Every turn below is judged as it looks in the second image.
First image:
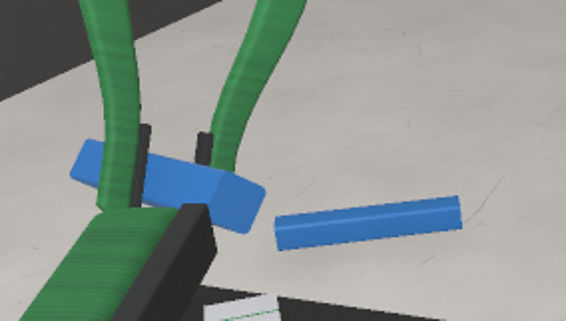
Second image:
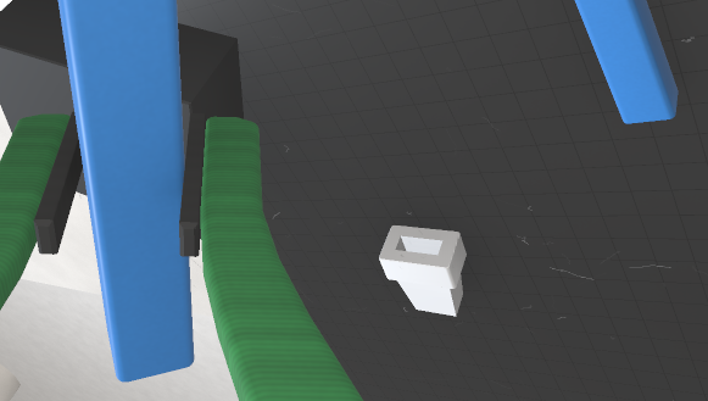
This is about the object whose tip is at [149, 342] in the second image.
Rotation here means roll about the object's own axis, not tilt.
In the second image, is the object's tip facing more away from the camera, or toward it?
Away
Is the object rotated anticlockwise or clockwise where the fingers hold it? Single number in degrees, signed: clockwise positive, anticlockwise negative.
-17
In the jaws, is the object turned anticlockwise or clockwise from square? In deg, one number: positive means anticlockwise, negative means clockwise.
17
